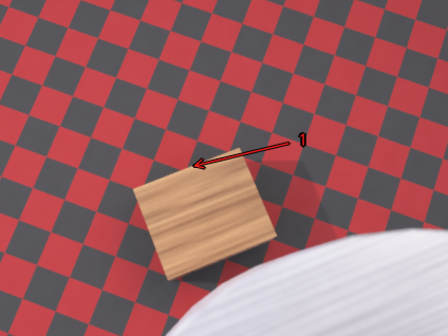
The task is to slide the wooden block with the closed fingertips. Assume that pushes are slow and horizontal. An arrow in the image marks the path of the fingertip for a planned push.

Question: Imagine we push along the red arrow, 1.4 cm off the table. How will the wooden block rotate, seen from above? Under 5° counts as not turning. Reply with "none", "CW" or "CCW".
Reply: CCW
